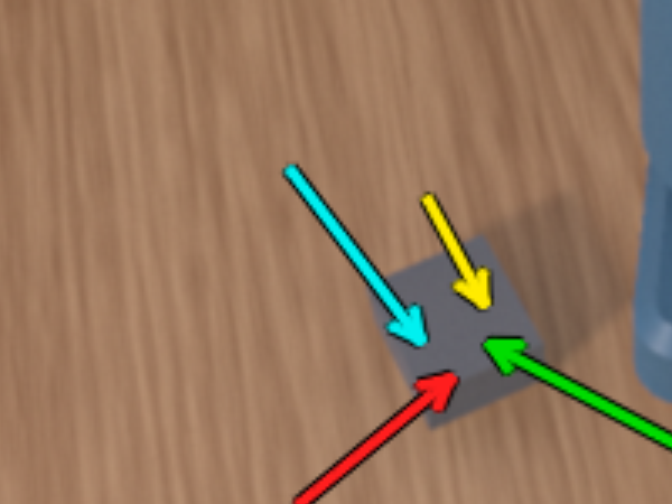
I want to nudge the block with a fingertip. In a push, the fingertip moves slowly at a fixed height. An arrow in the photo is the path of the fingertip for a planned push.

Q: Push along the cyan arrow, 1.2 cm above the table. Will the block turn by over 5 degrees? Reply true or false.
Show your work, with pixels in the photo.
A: The push goes from (291, 170) to (420, 339).
In the photo, it goes mostly down.
The center of mass is at (456, 332). Projected to the push's height, it's at (456, 327).
The push's line passes left of the center of mass.
Pushing down, left of the center of mass, turns it counterclockwise.
Answer: true
